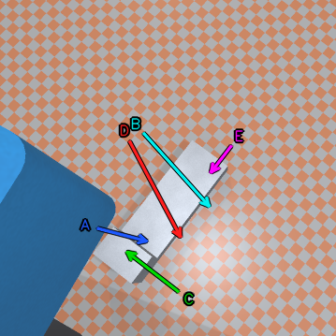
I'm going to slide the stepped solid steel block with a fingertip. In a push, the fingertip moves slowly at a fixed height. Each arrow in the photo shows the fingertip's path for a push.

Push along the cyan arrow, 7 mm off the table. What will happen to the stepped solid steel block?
It slides, and turns clockwise by about 45° (seen from above).
